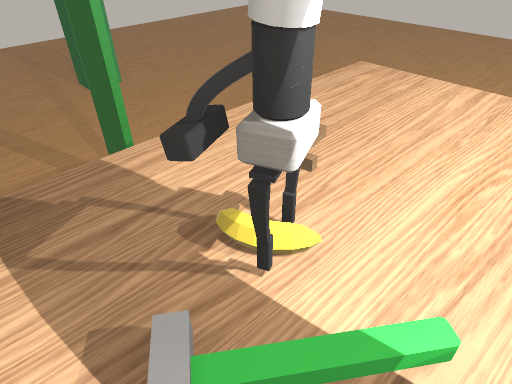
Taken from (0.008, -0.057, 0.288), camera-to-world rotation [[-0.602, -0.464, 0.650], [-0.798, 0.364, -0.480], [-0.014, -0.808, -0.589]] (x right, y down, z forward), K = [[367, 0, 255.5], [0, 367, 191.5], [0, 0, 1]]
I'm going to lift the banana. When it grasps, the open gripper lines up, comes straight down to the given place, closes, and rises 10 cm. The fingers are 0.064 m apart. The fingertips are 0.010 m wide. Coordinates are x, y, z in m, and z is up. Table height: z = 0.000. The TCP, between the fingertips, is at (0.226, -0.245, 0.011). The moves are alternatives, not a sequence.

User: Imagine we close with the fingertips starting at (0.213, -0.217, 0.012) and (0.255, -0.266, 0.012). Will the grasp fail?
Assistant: No.

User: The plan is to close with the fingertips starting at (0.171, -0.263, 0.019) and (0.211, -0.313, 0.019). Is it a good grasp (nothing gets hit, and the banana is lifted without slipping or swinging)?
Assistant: No.

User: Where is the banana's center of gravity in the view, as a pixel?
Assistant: (261, 231)

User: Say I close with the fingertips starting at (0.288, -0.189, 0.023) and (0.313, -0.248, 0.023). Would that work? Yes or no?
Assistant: No

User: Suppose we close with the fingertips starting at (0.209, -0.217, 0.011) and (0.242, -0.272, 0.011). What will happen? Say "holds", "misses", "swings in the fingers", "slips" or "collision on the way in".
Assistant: holds

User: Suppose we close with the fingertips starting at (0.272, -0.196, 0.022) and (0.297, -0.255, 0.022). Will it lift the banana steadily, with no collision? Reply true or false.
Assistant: false

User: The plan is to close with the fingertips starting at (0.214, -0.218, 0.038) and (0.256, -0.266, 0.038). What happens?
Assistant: The fingers miss it, and close on air.

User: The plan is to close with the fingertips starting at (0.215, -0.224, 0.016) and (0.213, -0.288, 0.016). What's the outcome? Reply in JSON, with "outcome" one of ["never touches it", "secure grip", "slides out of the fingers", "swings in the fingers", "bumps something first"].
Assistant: {"outcome": "slides out of the fingers"}

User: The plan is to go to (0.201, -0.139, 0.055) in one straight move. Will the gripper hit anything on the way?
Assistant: Yes

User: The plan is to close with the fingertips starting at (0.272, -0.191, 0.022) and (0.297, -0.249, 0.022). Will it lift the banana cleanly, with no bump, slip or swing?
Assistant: No

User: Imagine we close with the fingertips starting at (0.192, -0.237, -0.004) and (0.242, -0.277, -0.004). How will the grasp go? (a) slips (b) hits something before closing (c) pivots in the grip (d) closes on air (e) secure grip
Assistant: b
